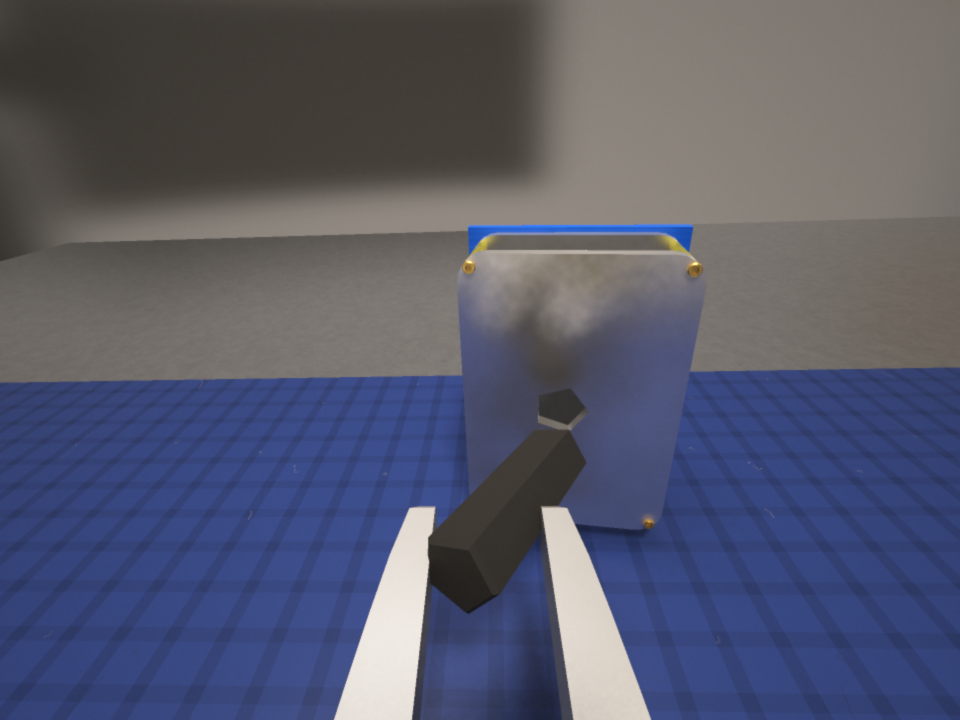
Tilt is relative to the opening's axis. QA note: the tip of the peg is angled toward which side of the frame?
Right
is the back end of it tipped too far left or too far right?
left
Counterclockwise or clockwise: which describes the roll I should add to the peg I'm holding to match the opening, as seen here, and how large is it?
Counterclockwise, 2°.
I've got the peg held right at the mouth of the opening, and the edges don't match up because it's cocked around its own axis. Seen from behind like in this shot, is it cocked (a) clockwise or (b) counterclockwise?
a
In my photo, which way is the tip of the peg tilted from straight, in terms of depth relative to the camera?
Away from the camera
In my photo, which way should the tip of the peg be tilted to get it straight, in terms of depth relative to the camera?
Toward the camera
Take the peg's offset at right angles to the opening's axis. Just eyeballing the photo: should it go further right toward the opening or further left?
It should go further right.
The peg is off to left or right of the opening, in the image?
Left
